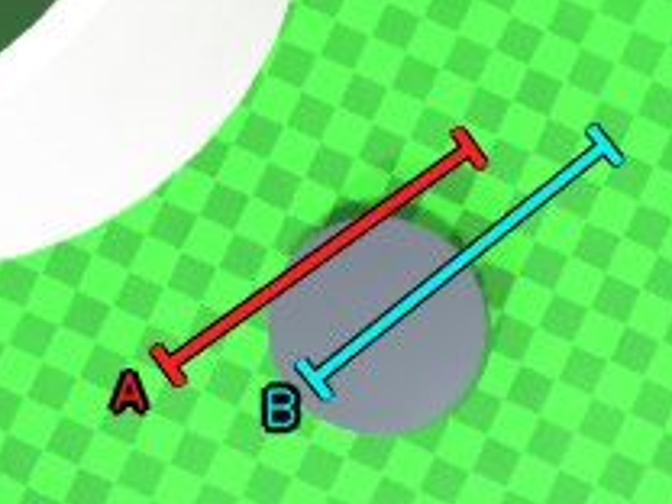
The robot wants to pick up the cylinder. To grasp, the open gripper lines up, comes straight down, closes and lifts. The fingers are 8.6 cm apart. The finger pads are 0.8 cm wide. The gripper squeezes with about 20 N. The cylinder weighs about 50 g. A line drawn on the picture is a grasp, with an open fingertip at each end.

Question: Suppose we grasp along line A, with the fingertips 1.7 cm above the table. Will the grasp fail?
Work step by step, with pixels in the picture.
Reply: Open fingertips: [168, 365] and [469, 148]
Way in: clear.
The fingers overlap it by 1.3 cm from their tips.
They meet a corner or a slope.
That's too steep for friction to hold.
Answer: Yes
